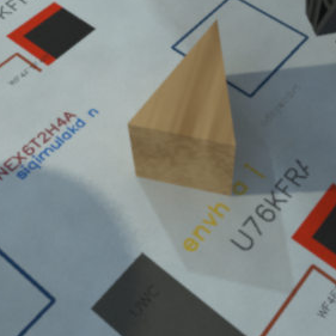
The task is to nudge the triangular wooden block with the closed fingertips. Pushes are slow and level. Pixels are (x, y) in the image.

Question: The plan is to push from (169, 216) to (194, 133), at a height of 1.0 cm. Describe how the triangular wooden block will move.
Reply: It slides along with almost no turn.
